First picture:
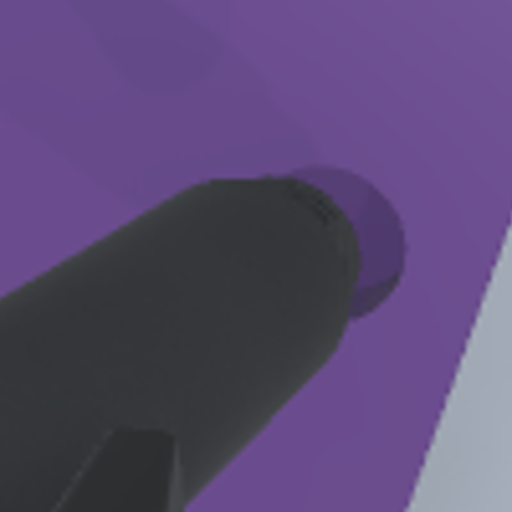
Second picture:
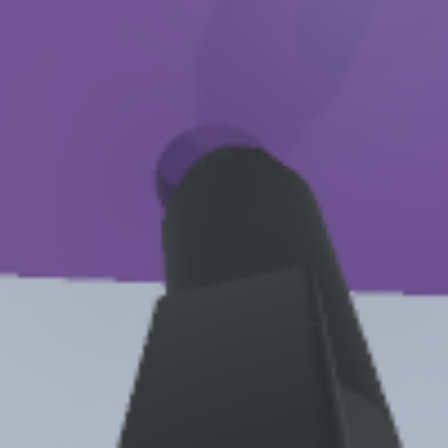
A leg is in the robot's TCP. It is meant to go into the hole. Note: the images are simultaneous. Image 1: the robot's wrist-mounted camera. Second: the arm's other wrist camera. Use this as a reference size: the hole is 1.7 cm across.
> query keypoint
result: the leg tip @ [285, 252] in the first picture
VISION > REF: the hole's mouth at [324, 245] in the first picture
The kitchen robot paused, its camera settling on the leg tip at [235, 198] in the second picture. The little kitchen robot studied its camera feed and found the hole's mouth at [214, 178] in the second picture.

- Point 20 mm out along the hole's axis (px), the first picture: [287, 299]
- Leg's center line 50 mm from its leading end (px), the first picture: [74, 417]
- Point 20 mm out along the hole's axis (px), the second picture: [227, 241]
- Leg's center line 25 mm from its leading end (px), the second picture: [248, 263]
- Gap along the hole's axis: 11.7 mm
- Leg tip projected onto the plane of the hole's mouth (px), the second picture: [227, 163]
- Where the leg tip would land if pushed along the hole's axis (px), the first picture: [307, 223]

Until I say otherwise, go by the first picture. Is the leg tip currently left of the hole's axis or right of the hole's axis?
Left

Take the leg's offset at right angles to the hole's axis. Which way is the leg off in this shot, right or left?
It's off to the left.

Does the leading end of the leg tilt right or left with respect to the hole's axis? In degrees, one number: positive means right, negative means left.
+6.9

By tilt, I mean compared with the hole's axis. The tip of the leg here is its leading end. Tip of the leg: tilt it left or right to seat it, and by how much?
Left by 6.9°

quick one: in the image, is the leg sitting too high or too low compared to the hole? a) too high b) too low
a
